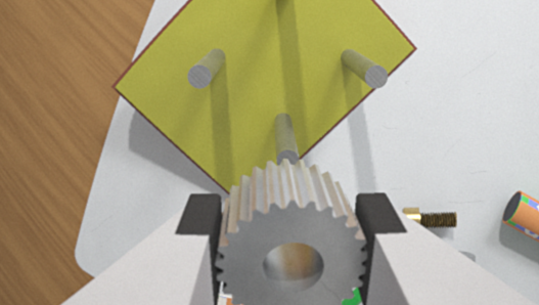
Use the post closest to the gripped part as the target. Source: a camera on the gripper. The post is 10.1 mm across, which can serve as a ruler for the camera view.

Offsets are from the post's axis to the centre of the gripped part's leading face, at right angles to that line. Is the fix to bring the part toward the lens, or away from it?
Away from the lens, 15.0 mm.

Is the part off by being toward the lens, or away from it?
Toward the lens, 15.0 mm.

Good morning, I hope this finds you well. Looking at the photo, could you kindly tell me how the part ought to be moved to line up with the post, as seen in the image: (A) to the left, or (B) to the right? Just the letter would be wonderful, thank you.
B
